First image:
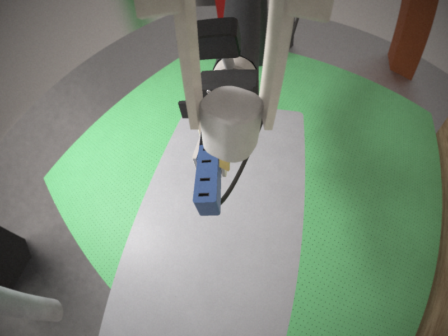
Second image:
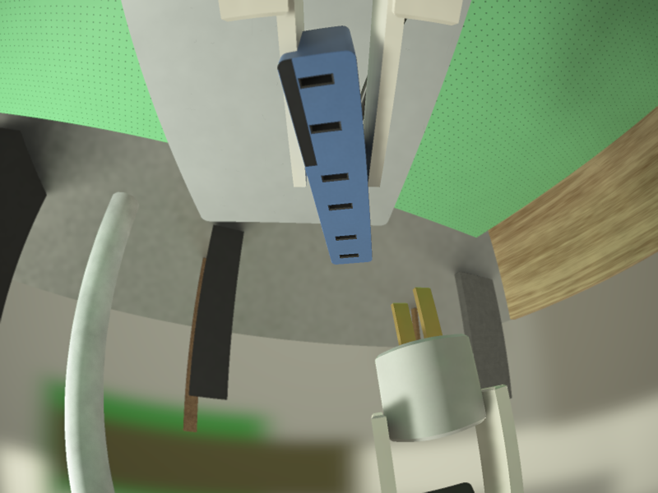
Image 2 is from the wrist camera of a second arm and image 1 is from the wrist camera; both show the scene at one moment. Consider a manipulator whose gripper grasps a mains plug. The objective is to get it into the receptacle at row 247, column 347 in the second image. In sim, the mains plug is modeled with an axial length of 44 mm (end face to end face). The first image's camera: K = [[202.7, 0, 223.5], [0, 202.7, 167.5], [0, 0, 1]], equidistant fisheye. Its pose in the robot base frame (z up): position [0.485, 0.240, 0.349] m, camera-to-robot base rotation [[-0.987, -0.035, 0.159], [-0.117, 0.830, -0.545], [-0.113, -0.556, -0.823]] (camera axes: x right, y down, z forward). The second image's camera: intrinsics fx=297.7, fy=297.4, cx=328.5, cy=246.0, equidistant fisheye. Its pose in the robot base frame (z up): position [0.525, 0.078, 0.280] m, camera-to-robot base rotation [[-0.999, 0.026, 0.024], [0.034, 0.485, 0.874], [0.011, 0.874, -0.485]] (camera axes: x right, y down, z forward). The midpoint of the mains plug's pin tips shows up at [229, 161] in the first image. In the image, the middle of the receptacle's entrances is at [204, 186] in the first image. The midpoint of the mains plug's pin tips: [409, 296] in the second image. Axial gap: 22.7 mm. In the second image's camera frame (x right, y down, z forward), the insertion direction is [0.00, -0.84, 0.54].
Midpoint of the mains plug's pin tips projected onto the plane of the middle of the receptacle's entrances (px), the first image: [232, 182]
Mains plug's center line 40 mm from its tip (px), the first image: [231, 109]
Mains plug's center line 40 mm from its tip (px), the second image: [434, 417]
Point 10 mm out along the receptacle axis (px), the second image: [348, 270]
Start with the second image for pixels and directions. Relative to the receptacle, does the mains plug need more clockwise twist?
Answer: No.
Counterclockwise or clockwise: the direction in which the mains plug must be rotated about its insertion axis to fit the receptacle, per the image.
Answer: counterclockwise
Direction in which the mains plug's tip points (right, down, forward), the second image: [-0.11, -0.85, 0.52]
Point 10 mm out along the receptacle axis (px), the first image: [201, 178]
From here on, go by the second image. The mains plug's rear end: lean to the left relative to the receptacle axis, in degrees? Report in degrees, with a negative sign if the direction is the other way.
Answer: -6
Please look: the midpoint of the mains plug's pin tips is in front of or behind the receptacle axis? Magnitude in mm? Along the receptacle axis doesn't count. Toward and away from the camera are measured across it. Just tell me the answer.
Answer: In front, 2.0 mm
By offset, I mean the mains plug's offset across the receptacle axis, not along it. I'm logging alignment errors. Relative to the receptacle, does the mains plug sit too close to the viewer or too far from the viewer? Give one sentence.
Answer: It sits too close to the viewer.
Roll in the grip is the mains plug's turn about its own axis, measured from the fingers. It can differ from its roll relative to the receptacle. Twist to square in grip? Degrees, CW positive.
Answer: -30°
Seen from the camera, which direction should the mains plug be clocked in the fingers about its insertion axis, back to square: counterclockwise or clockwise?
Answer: counterclockwise
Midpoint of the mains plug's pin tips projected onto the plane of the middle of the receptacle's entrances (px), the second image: [401, 238]
